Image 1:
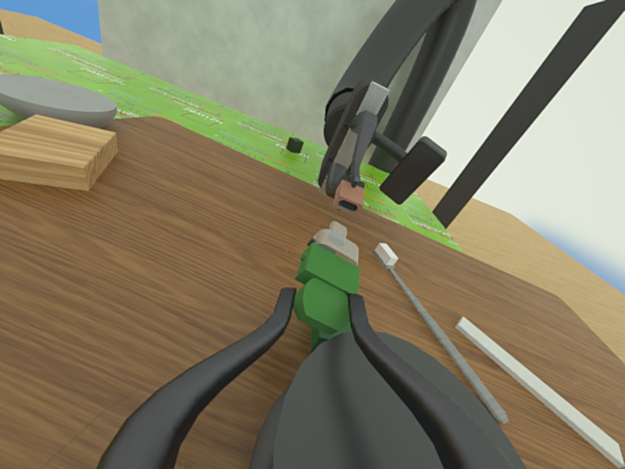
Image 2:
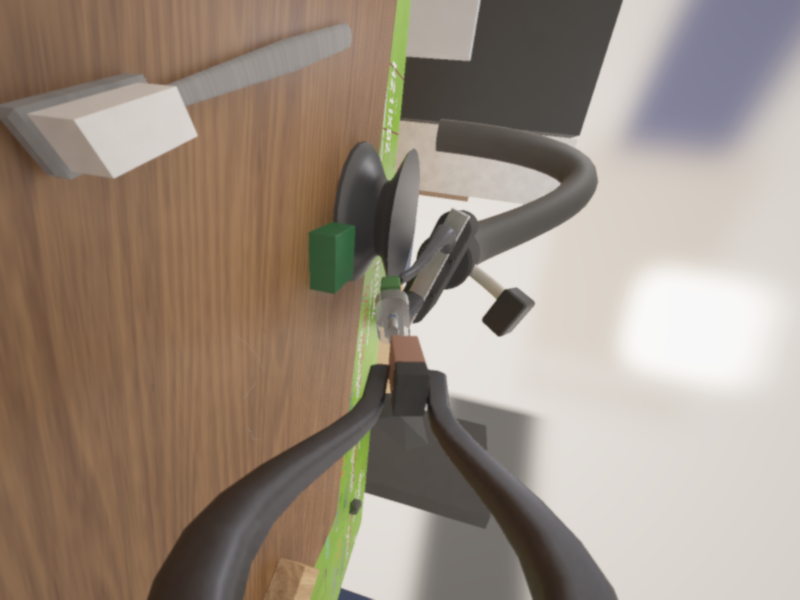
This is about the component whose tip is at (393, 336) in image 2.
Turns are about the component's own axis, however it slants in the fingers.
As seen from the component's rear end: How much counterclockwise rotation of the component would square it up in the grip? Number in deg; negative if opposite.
28
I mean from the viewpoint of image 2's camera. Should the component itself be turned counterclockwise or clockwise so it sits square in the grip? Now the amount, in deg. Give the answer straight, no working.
28 degrees clockwise
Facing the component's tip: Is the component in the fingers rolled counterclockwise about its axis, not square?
Yes
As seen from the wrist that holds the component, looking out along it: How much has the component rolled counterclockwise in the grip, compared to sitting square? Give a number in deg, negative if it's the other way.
-28
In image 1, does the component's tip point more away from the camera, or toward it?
Away
